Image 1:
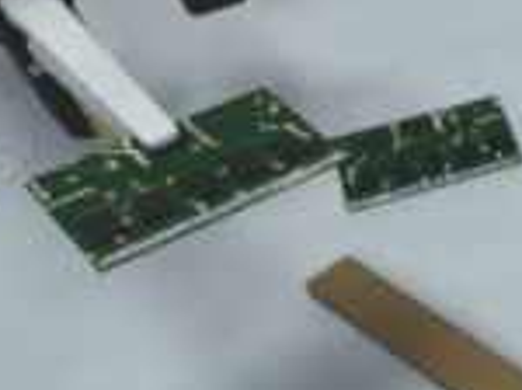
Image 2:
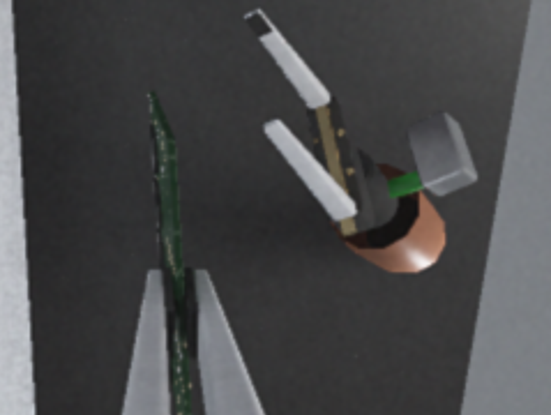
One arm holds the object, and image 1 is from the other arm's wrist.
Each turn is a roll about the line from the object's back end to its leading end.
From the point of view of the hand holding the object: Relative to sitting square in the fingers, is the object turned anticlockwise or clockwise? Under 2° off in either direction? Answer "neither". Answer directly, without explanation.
anticlockwise

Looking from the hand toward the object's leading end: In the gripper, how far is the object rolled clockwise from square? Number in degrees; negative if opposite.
-3.9
